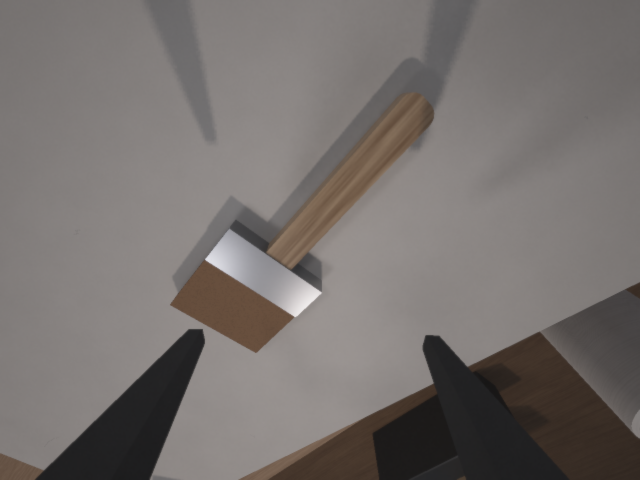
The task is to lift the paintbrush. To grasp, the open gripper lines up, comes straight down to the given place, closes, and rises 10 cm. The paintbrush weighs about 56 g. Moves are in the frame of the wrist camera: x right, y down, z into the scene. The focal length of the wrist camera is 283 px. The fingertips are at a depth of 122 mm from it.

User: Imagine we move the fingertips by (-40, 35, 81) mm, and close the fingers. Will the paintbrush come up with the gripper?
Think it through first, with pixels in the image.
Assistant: Open fingertips: (194, 346) and (326, 349)
Their height above the table: 8 mm
Way in: clear.
The fingers overlap it by 4 mm from their tips.
They meet a corner or a slope.
That's too steep for friction to hold.
Answer: No.

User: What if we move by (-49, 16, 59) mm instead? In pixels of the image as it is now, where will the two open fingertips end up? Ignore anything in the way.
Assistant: (164, 329) and (313, 333)

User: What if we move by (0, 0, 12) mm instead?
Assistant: (214, 326) and (414, 331)

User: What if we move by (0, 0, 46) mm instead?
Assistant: (236, 308) and (395, 313)
